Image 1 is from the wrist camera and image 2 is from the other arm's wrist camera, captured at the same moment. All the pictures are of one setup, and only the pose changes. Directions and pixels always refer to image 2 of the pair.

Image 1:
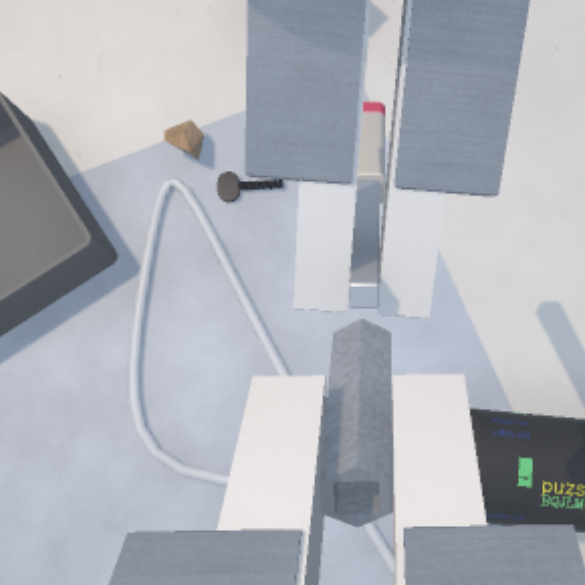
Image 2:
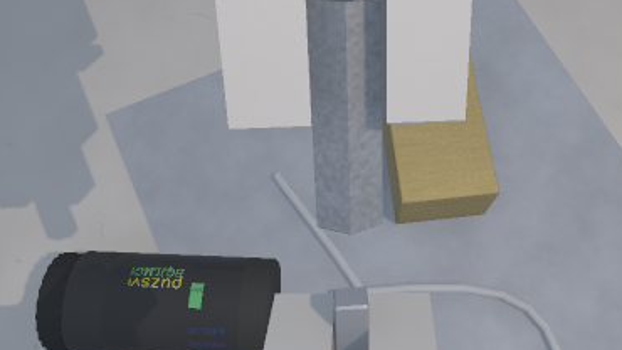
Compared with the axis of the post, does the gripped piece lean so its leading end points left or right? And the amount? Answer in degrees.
0 degrees
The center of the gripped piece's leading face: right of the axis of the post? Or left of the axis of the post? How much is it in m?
0.000 m
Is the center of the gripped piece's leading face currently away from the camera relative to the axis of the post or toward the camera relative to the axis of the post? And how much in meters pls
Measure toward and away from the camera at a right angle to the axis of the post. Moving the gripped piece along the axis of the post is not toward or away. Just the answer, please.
0.000 m
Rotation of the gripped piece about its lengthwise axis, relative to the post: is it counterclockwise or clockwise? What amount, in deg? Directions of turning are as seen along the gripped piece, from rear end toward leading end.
0 degrees
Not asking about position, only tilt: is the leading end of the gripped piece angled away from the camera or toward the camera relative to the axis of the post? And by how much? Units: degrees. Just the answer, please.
0 degrees
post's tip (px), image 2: [350, 296]
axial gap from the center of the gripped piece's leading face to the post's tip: 0.017 m

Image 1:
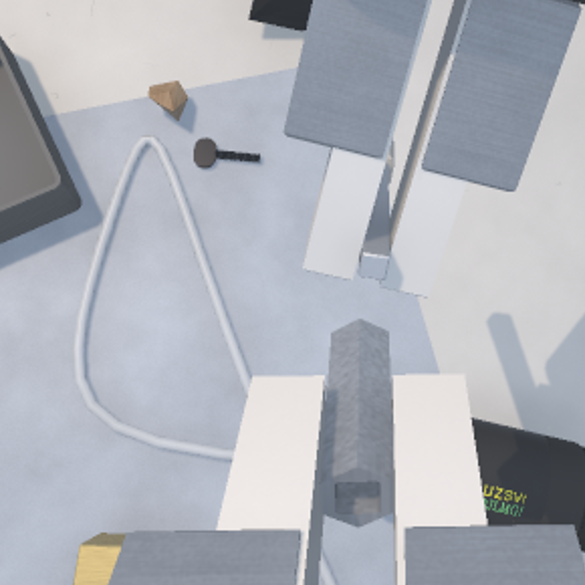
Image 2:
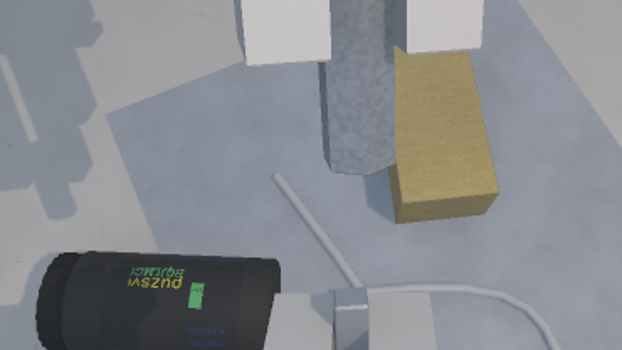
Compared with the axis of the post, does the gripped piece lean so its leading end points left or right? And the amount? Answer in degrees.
right, 1 degree
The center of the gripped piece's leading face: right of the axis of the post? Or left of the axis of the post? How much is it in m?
right, 0.002 m
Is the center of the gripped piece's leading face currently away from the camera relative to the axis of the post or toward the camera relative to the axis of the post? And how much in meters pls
away, 0.002 m
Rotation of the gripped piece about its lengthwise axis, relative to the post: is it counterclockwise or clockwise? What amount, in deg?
counterclockwise, 10 degrees
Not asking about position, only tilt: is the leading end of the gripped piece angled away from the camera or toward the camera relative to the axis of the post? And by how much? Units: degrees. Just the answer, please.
0 degrees
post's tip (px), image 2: [350, 296]
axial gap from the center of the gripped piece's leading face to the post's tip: 0.026 m
